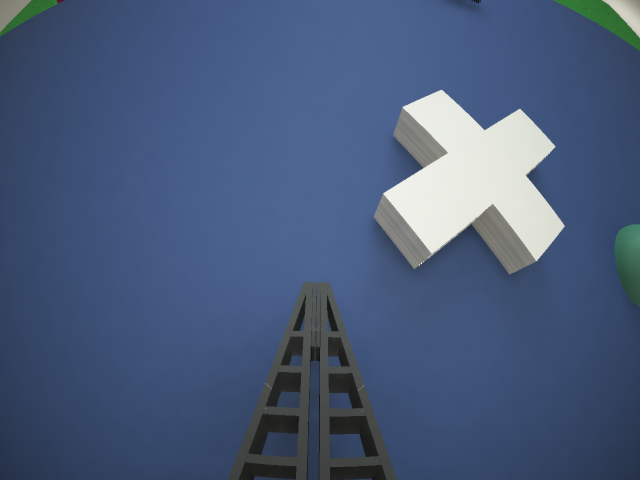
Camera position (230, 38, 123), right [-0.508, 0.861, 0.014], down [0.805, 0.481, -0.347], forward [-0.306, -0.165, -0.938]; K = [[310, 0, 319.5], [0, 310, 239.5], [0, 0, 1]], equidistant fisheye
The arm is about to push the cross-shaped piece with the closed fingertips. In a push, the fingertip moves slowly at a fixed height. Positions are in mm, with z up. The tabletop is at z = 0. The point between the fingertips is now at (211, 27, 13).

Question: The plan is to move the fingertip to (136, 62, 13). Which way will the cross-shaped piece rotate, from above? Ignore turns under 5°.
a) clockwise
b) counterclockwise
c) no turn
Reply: c

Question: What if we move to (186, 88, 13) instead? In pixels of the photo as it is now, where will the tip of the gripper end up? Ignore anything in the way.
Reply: (482, 307)

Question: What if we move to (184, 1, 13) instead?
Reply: (296, 198)
